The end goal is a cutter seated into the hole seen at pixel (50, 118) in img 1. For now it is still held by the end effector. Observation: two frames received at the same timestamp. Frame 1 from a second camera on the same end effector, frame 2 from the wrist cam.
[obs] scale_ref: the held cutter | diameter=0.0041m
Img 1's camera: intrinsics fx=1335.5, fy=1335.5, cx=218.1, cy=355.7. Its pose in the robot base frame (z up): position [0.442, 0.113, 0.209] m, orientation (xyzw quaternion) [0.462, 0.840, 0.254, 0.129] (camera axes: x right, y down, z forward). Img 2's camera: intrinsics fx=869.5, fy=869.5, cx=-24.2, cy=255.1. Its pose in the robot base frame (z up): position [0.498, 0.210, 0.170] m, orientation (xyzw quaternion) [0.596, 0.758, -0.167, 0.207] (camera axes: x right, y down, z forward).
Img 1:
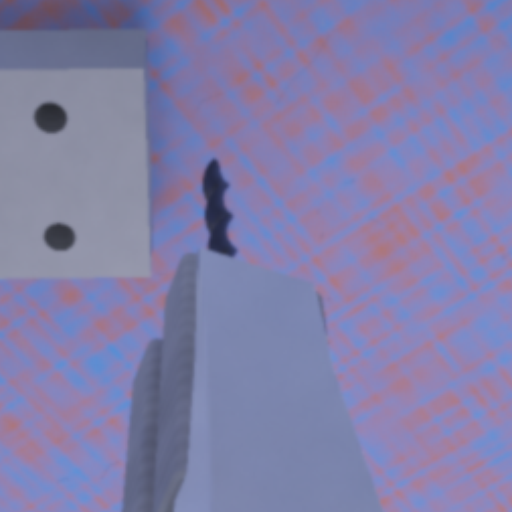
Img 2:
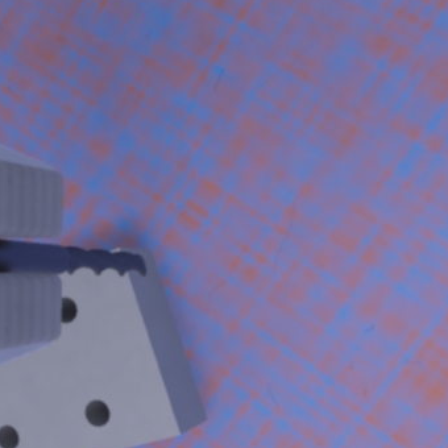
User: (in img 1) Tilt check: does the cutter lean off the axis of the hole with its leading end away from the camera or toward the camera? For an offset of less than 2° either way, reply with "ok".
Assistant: ok
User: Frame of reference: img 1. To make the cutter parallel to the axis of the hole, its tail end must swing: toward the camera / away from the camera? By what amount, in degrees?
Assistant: 1° away
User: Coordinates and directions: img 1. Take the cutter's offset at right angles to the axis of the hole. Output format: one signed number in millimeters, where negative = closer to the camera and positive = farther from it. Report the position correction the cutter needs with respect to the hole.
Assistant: 4.1
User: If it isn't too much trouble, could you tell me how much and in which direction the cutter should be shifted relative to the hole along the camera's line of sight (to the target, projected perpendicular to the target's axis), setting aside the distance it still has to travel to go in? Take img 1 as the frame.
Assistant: 4.1 mm away from the camera
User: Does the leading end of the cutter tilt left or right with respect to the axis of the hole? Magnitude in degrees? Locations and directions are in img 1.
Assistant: 1° left
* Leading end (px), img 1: (214, 171)
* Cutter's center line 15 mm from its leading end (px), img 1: (219, 216)
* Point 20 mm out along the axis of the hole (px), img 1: (38, 171)
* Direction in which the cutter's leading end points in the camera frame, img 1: [-0.04, -0.53, 0.85]
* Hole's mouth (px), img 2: (65, 310)
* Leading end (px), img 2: (140, 265)
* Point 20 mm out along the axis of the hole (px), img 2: (19, 315)
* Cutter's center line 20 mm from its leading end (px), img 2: (95, 262)
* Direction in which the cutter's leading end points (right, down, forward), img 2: [0.50, 0.03, 0.87]
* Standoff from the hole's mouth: 22.4 mm
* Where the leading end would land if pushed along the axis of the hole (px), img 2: (181, 264)
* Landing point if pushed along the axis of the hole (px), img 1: (212, 111)
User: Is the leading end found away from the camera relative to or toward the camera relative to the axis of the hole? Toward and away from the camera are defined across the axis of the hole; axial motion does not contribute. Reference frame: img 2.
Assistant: Toward
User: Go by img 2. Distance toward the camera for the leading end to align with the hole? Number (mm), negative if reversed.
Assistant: -24.9
